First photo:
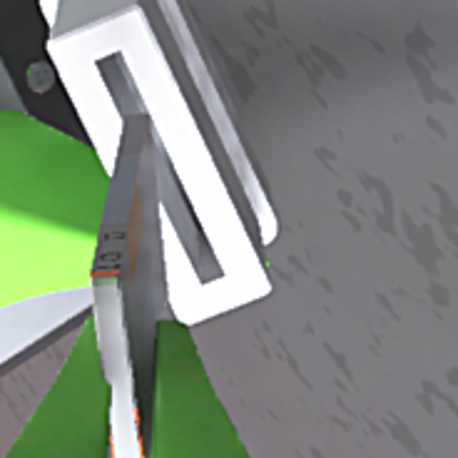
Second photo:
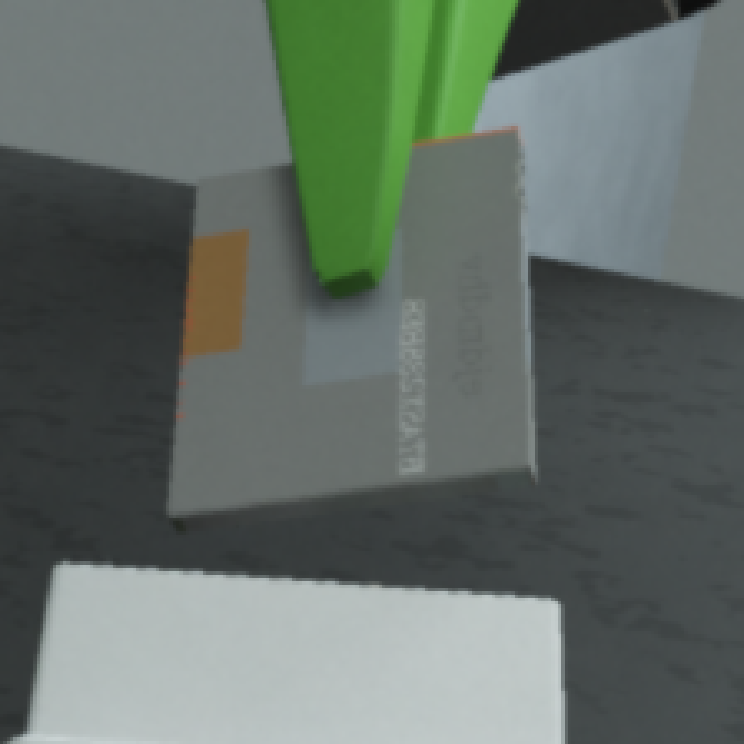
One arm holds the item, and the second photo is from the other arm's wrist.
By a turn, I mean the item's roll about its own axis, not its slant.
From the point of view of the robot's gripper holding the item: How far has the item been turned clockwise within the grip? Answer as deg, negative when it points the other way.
-10
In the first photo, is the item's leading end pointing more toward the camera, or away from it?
away
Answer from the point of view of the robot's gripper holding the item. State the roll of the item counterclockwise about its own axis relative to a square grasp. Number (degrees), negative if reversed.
10
